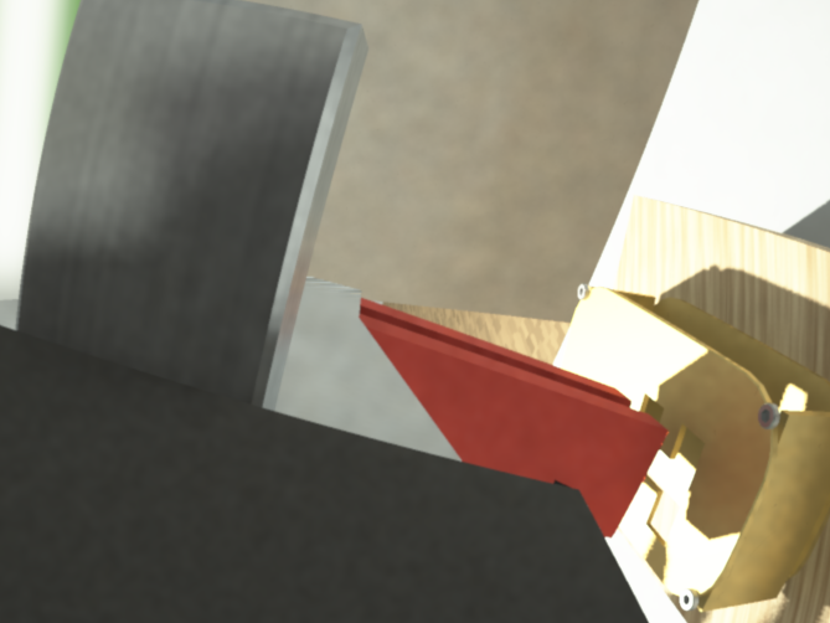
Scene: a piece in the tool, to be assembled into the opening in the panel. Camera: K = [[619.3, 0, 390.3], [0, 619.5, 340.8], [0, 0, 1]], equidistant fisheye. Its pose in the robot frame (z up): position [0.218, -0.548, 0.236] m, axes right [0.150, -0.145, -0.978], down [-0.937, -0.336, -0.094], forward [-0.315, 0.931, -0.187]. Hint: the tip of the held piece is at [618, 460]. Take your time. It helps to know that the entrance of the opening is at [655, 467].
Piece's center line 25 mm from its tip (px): [543, 437]
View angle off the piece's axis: 57°
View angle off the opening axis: 54°
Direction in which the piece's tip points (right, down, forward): [0.93, 0.32, 0.17]
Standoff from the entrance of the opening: 12.7 mm
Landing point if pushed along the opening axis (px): [654, 460]
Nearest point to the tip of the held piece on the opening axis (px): [619, 467]

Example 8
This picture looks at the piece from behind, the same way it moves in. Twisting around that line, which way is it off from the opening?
Counterclockwise.

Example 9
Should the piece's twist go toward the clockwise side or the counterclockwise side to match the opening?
clockwise

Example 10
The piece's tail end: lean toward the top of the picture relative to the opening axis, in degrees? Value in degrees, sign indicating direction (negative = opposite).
13

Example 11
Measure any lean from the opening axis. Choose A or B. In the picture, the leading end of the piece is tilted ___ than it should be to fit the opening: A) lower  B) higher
A

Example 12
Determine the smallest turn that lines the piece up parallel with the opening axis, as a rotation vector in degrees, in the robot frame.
[5, -12, 0]

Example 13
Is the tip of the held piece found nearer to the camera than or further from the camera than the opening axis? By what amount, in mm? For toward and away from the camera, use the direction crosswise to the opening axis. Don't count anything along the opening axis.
0.8 mm further

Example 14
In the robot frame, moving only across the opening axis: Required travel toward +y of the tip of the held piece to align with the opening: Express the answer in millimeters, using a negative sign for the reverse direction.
-1.6

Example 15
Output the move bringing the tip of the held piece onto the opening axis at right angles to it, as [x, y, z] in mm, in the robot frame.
[-1.3, -1.6, 0.0]

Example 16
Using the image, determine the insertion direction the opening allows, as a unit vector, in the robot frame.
[0.00, 0.00, -1.00]

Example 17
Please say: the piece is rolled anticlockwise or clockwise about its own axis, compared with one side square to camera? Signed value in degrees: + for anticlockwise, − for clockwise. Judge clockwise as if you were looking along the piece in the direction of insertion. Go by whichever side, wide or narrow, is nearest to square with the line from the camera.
-17
